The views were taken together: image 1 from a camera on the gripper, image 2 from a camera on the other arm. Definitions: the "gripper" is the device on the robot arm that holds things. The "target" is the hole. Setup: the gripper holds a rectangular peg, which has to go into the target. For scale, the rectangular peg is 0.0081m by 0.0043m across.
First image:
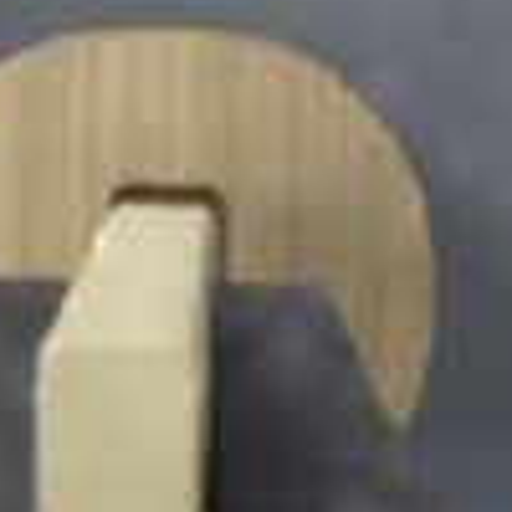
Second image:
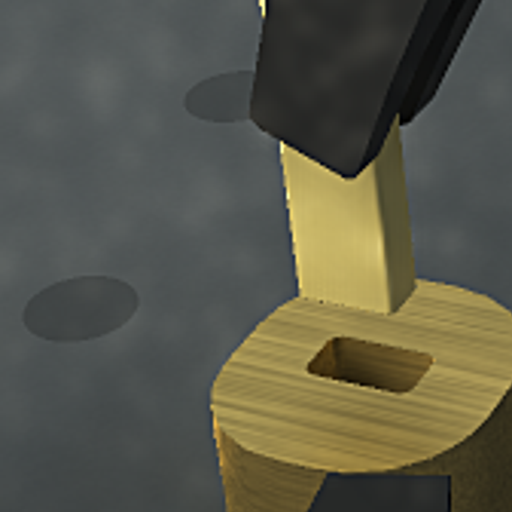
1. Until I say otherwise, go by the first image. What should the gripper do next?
It's lined up and straight, so push it straight in.
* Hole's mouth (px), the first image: (165, 287)
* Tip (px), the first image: (160, 304)
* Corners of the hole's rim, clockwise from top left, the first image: (107, 181), (228, 185), (224, 392), (103, 388)
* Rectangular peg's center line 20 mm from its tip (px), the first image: (140, 395)
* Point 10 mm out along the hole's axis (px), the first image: (157, 322)
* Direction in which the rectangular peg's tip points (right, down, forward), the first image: [0.06, -0.02, 1.00]
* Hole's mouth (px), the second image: (370, 364)
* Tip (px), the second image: (358, 291)
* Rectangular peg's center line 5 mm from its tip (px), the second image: (351, 235)
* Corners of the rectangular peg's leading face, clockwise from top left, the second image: (324, 267), (419, 286), (394, 317), (297, 297)
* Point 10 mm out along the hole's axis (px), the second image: (356, 254)
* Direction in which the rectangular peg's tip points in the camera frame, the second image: [0.07, 0.85, 0.52]
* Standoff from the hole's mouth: 0.66 cm
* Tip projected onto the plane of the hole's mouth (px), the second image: (367, 363)
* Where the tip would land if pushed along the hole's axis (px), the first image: (165, 282)
